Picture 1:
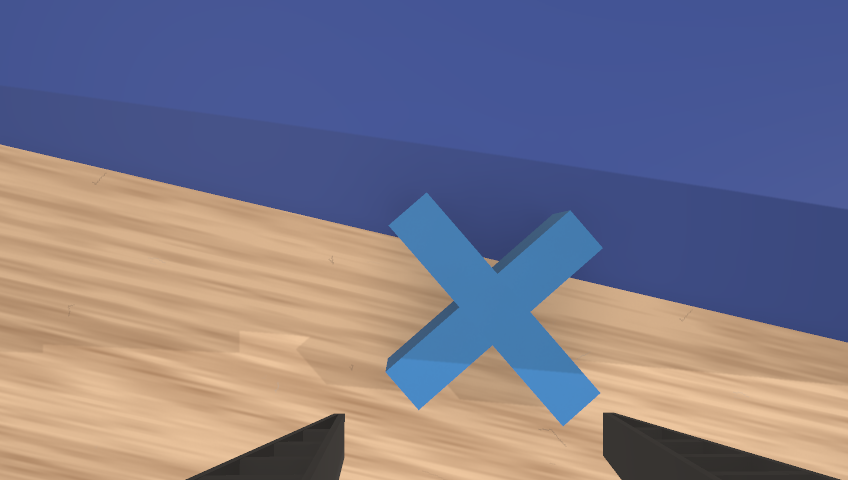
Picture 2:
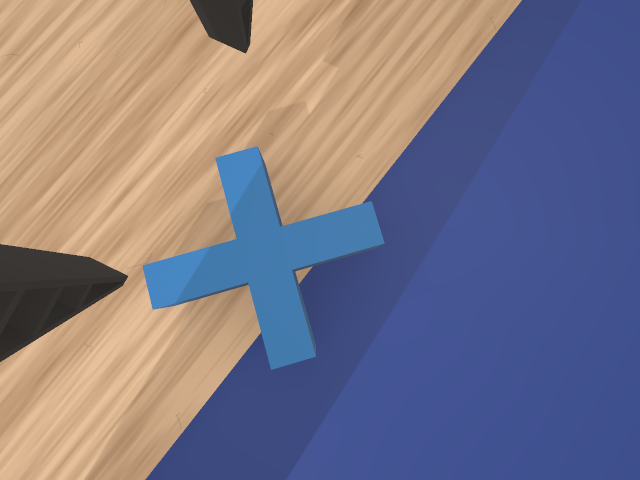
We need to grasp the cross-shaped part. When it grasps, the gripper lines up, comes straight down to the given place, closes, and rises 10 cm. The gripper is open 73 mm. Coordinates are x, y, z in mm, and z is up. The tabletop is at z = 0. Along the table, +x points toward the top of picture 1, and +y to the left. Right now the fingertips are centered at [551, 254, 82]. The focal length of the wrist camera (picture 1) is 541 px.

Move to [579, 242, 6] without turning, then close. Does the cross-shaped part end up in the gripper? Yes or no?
Yes

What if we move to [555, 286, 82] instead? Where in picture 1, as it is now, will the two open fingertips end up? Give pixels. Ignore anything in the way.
[229, 422] and [491, 421]

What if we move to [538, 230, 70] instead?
[430, 463] and [667, 462]

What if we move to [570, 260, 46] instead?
[340, 345] and [550, 345]

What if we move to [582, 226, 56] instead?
[440, 312] and [658, 313]

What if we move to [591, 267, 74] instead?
[306, 288] and [552, 289]

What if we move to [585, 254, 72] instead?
[348, 309] and [590, 309]
